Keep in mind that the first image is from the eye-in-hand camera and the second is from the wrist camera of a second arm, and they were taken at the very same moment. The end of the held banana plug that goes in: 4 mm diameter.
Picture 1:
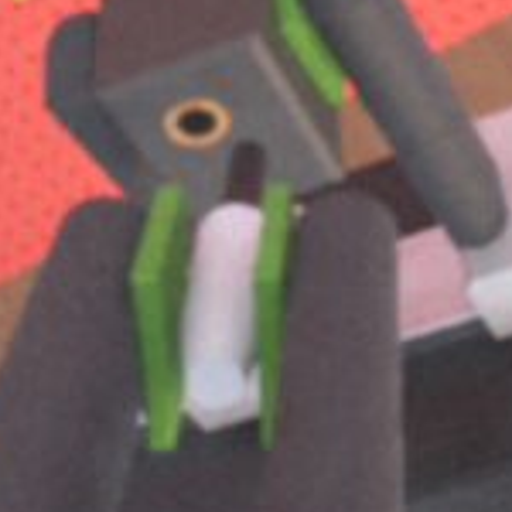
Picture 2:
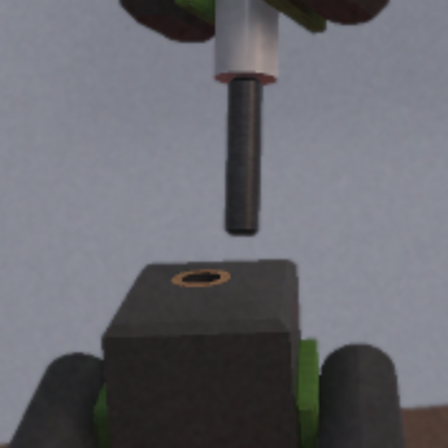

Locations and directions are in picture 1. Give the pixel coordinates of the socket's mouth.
(196, 122)
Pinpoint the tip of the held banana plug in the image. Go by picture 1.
(249, 154)
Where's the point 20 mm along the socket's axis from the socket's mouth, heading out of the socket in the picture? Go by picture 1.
(197, 265)
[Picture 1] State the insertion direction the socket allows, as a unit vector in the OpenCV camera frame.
[-0.08, -0.64, 0.77]
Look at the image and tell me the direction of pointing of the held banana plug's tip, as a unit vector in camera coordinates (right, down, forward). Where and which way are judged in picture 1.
[0.01, -0.35, 0.94]
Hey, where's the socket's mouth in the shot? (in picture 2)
(201, 278)
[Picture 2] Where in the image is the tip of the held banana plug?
(241, 235)
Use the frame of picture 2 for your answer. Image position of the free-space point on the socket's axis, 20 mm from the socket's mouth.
(189, 106)
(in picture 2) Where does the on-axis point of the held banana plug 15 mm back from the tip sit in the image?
(244, 104)
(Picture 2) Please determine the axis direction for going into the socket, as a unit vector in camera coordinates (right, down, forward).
[0.04, 0.97, 0.24]
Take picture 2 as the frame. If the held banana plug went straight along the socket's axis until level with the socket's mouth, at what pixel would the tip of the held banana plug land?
(244, 281)
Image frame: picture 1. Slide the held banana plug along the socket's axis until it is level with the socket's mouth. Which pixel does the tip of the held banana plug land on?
(247, 118)
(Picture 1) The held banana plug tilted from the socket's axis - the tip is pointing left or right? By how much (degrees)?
right, 5°
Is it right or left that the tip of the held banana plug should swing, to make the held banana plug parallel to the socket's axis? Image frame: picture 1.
left
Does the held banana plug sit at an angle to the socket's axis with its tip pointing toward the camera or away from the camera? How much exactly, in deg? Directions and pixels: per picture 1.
away, 19°
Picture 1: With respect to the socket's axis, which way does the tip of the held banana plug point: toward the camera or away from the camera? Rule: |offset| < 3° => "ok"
away
